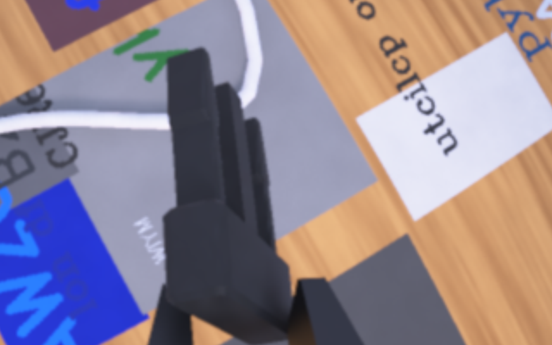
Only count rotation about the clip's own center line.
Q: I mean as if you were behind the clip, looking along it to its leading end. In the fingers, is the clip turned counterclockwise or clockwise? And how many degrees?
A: counterclockwise, 27°
